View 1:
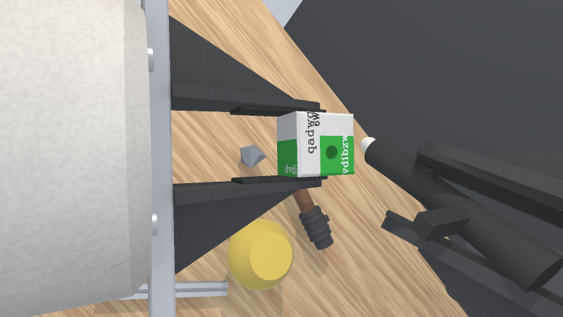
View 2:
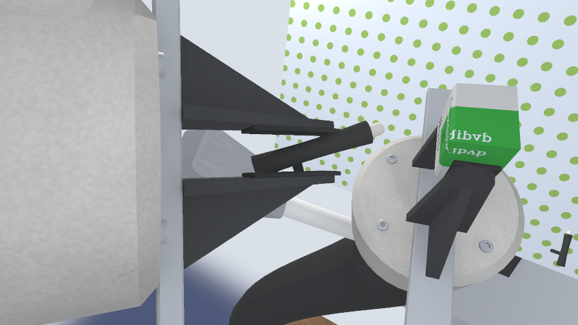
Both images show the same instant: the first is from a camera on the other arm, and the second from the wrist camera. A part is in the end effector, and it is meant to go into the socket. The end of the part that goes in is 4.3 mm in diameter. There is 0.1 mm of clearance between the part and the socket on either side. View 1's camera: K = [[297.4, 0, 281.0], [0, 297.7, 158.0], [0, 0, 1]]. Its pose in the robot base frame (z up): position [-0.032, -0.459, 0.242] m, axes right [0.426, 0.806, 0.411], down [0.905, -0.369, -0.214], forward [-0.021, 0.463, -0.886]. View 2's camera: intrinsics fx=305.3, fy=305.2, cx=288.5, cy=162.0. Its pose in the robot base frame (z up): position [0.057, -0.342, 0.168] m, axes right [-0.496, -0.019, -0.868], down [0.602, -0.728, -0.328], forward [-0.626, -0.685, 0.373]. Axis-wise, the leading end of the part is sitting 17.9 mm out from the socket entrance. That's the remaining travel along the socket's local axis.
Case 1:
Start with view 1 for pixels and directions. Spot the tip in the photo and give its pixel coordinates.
(365, 142)
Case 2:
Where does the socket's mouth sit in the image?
(331, 152)
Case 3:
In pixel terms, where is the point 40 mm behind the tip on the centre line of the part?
(519, 256)
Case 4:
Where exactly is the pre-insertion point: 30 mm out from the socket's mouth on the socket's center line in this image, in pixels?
(406, 149)
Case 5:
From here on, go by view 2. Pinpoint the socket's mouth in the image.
(443, 137)
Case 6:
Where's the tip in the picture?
(382, 127)
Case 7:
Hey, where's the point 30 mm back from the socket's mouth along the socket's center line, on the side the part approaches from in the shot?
(344, 126)
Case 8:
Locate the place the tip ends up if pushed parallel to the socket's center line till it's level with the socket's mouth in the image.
(442, 133)
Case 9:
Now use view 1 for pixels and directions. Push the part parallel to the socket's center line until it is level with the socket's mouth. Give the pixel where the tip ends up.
(327, 145)
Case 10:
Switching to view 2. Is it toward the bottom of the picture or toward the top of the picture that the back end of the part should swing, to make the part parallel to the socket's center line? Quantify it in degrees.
up, 23.2°
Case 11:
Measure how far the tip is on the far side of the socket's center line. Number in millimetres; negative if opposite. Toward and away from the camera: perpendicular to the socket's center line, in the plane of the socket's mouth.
2.6
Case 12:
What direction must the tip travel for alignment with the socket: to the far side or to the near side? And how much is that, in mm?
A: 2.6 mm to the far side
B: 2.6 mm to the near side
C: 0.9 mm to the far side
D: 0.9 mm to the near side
B
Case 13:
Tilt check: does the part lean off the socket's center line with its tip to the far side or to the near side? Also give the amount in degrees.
far side, 19.9°
